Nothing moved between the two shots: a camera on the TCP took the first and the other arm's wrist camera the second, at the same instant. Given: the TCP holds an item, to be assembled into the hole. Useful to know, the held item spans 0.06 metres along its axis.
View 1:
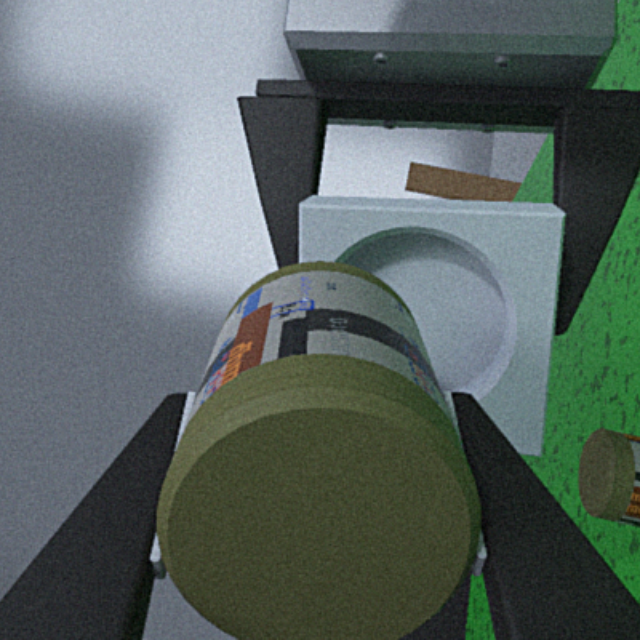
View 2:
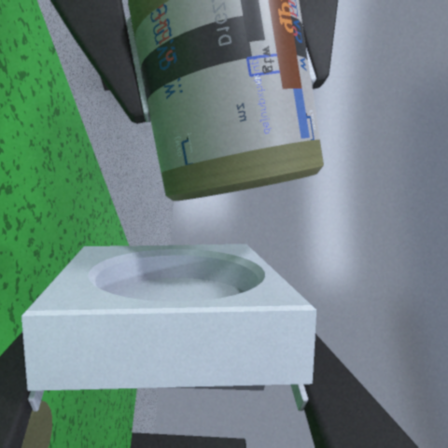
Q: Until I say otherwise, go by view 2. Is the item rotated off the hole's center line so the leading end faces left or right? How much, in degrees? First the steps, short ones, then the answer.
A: Leading end at (242, 187)
50 mm back along its center line: (212, 19)
If it were straight, that would be at (246, 10)
The difference has a component of 33.1 px left
At about 3.52 px/mm, that's 33.1 / 3.52 = 9.4 mm
Its back end leans asin(9.4 / 50) = 11° that way, so its leading end points right
So: right, 11°
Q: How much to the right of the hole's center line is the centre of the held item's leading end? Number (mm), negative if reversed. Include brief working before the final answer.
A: Leading end at (242, 187), hole at (176, 269)
Gap along the axis ≈ 25.7 mm
Pushed straight in, it lands at (240, 268)
Its miss has a component of 64.3 px right
Scale that way ≈ 3.17 px/mm
Offset = 64.3 / 3.17 = 20.3 mm
So: 20.3
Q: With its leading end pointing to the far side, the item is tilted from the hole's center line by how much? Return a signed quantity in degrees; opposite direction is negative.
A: -3
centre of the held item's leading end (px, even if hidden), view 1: (320, 354)
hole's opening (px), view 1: (412, 326)
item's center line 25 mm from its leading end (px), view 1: (320, 410)
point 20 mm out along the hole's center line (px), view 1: (408, 353)
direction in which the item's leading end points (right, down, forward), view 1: [-0.02, -0.29, 0.96]
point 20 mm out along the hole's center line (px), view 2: (175, 206)
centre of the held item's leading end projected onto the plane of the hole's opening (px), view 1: (337, 320)
